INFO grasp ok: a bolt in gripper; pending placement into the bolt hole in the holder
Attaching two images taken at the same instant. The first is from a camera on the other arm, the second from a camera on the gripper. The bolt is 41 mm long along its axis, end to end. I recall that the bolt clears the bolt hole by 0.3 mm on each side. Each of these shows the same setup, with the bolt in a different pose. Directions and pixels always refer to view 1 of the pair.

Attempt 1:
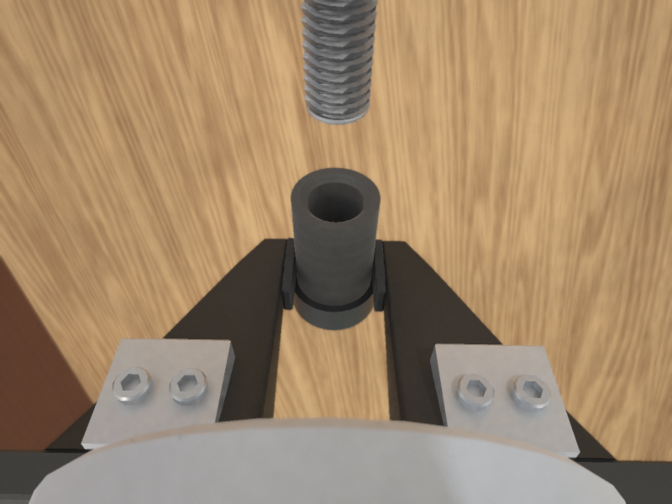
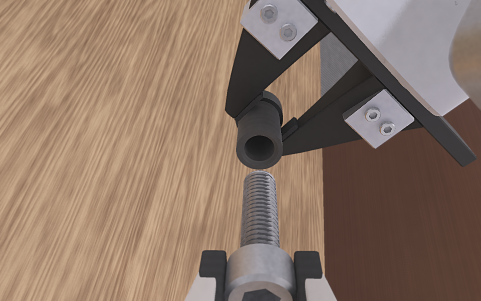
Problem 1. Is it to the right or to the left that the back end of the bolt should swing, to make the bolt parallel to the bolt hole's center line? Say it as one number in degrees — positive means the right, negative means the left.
0

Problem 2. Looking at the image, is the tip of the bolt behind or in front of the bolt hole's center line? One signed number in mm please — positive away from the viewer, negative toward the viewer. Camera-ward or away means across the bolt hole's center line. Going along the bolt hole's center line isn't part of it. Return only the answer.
0.0

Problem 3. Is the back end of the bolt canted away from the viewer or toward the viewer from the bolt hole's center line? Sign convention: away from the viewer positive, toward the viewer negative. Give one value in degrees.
0

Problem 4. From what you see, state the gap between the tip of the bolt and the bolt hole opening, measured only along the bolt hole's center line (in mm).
18.3

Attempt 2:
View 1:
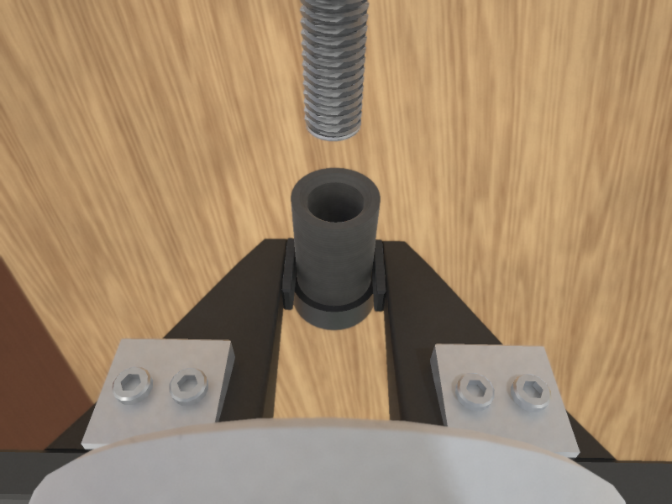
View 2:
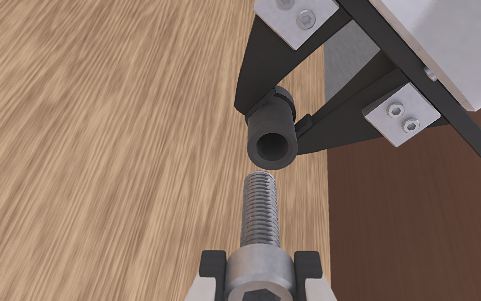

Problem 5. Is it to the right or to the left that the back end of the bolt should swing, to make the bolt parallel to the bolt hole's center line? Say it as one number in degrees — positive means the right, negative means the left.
0

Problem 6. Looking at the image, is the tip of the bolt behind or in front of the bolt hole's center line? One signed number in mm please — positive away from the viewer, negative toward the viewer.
6.7

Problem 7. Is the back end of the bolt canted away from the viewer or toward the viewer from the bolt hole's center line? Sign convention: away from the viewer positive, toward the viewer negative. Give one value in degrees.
0

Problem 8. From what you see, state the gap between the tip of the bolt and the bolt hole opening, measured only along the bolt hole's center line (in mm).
10.5

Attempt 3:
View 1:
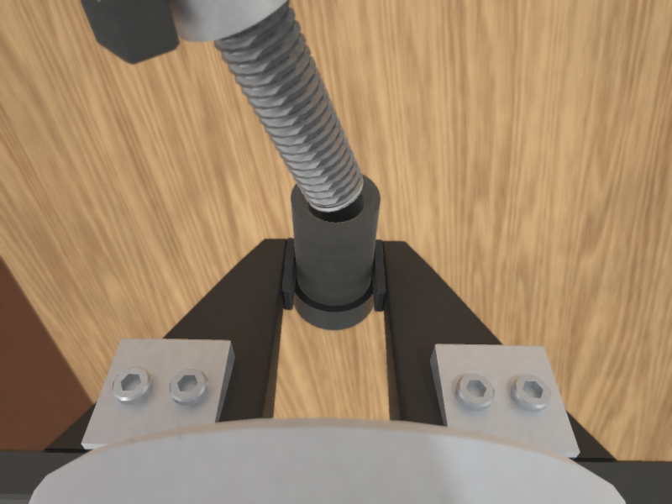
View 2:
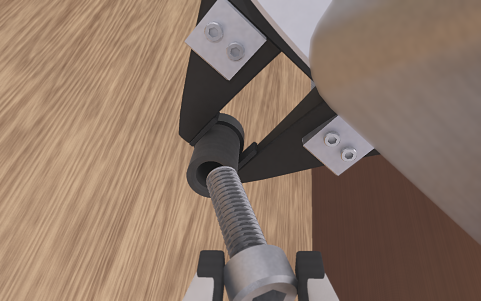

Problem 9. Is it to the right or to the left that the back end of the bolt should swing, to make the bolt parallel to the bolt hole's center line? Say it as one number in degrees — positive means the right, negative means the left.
20

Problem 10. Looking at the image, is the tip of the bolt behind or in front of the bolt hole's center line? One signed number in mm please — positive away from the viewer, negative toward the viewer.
-6.0

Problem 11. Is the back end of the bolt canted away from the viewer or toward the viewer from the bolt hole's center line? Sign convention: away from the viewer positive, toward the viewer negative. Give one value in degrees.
-6

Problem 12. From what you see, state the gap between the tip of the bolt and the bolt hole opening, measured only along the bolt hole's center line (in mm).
7.2

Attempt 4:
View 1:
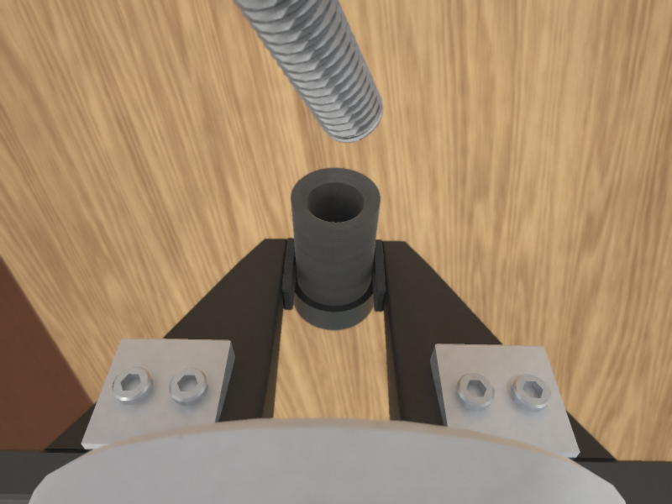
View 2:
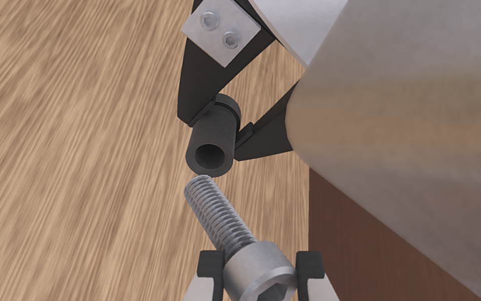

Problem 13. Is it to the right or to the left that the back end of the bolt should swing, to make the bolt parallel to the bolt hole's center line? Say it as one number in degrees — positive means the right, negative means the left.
21

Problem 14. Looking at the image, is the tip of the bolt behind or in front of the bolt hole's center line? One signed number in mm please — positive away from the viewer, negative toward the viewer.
-0.9

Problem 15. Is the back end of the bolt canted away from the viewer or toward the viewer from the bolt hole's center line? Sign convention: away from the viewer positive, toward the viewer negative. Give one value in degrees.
-22

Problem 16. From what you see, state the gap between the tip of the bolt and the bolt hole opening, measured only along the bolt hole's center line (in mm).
17.6

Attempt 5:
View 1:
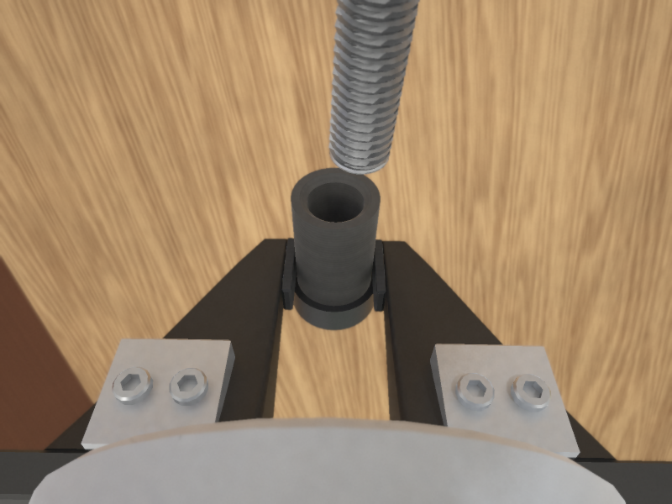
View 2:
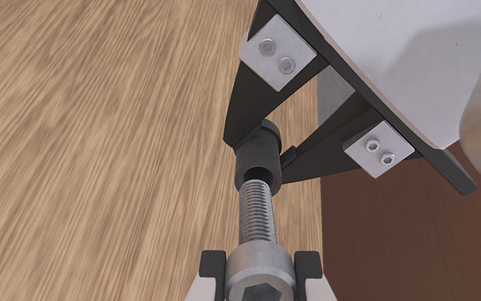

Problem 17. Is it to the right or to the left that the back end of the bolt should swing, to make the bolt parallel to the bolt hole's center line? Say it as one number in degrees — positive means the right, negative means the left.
-2

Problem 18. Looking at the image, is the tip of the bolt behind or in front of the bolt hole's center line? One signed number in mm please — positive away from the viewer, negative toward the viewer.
-2.1

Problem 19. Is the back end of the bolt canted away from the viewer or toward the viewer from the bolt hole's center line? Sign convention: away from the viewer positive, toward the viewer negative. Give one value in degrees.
-5

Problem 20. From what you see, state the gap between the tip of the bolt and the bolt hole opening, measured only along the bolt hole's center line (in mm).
11.4

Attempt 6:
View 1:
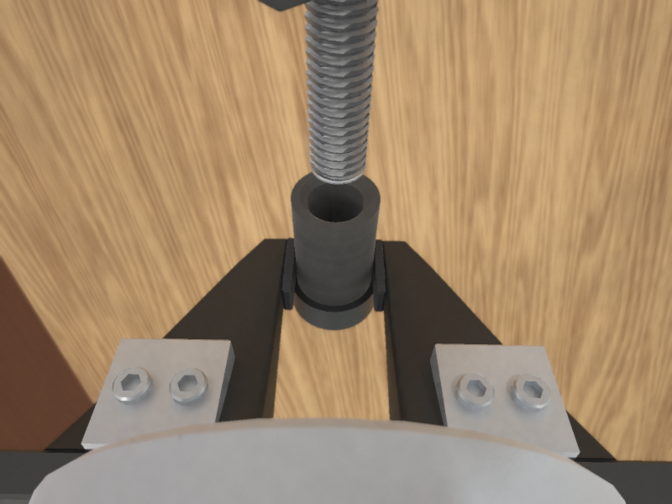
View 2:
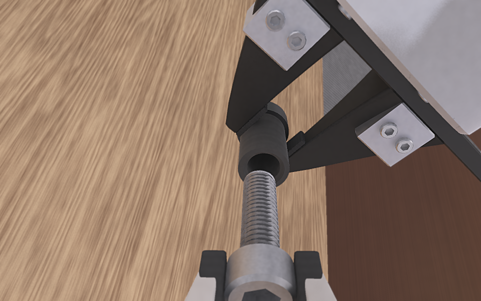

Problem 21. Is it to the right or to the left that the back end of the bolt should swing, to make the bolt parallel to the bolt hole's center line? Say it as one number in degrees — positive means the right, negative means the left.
0

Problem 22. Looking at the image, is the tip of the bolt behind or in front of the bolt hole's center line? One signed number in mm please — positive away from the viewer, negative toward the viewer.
1.6

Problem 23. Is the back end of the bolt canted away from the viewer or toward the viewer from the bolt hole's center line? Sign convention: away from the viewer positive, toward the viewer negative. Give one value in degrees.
0

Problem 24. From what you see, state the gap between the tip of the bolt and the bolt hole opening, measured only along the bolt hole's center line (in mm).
5.5
